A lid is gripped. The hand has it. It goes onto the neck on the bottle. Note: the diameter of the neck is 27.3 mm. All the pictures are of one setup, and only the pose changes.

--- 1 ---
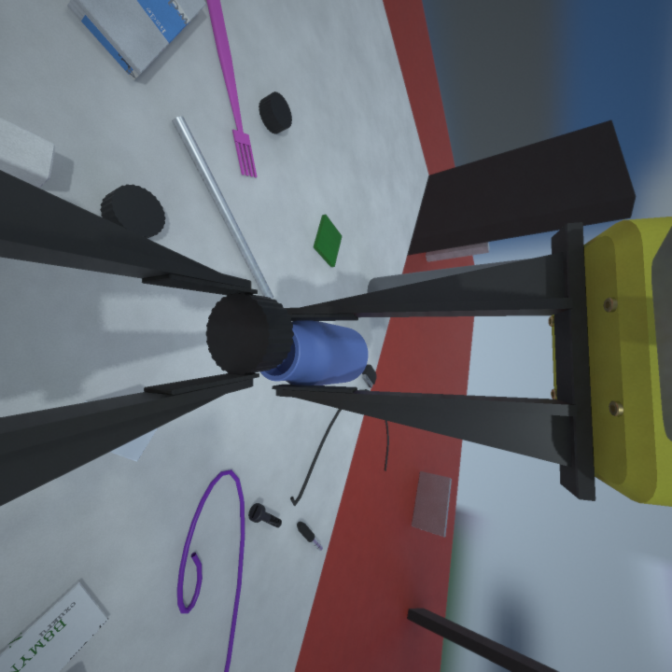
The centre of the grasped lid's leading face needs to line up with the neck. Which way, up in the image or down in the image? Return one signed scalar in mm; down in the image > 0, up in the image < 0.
7.4
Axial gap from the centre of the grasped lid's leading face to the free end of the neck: 8.5 mm

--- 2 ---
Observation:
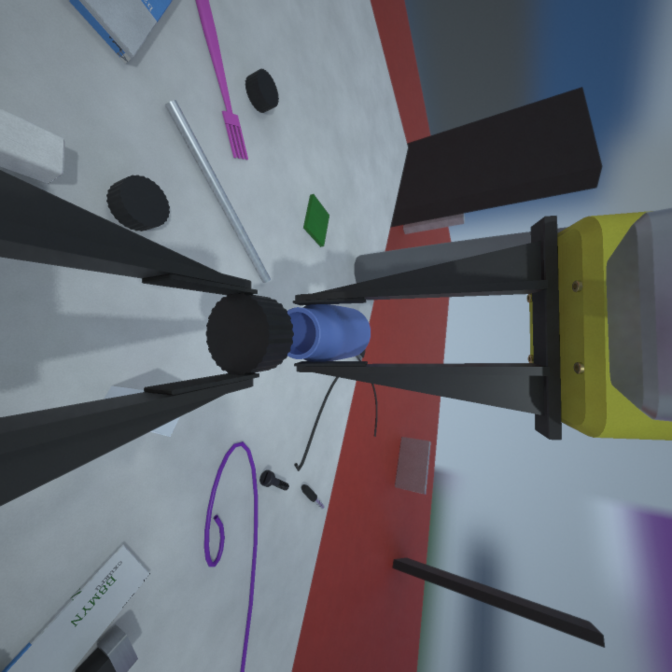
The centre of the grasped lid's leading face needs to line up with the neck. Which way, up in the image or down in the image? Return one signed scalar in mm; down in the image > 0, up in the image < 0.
0.0
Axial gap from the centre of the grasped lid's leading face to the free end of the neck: 28.2 mm

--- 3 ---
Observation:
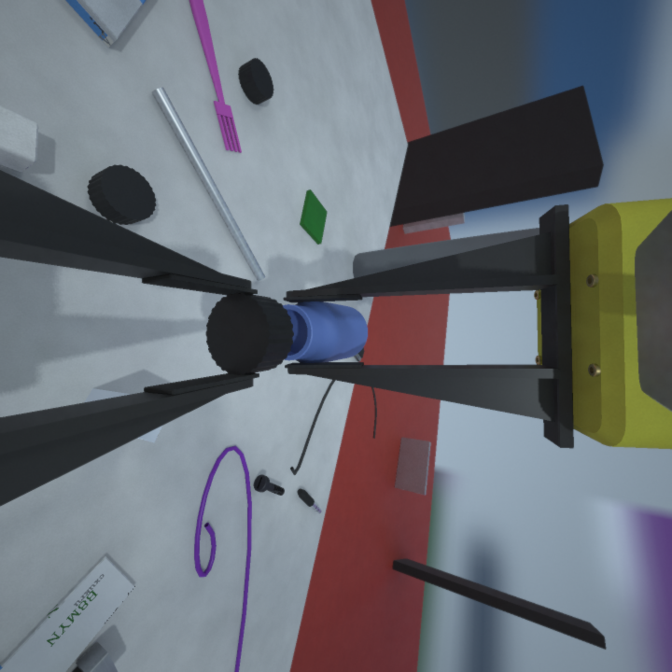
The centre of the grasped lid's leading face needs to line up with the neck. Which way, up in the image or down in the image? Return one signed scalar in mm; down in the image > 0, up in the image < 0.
-0.5
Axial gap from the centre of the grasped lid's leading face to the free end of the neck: 16.7 mm

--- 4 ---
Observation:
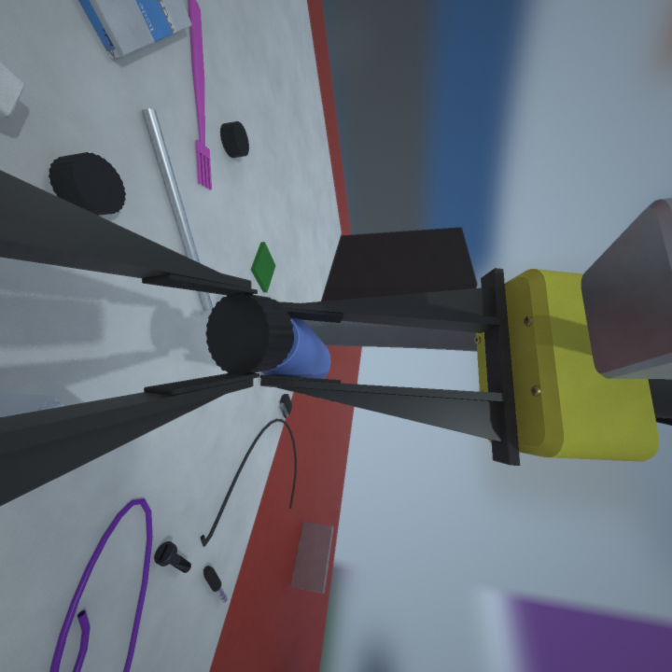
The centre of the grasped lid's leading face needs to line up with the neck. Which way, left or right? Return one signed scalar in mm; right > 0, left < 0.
0.0
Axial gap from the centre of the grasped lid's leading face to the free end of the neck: 11.1 mm

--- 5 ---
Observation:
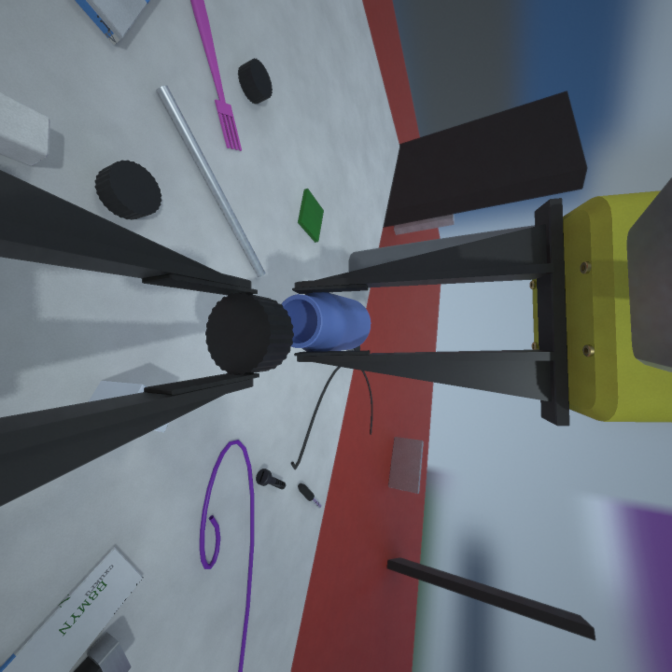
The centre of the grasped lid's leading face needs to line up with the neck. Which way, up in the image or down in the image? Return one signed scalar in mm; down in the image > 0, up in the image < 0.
-6.5
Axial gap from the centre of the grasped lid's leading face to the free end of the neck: 23.5 mm

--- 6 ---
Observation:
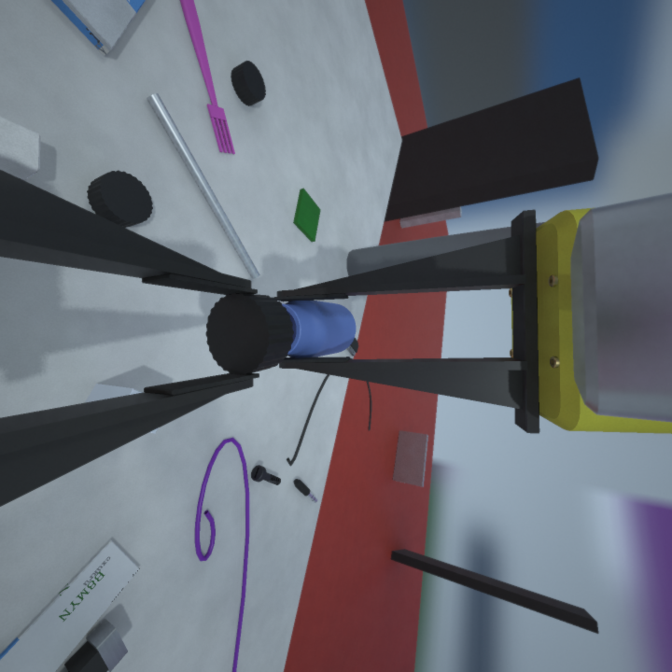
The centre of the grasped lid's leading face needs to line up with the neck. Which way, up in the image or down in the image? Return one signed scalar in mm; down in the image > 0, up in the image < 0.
-0.9
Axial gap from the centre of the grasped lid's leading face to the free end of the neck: 24.1 mm

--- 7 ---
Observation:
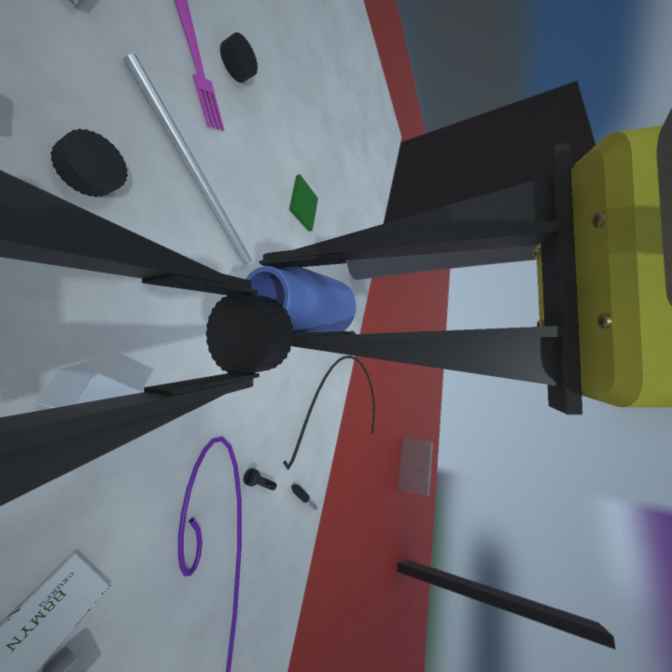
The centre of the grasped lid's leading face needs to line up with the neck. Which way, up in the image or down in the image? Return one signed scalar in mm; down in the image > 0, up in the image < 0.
-16.0
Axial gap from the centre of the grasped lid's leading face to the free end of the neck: 0.7 mm
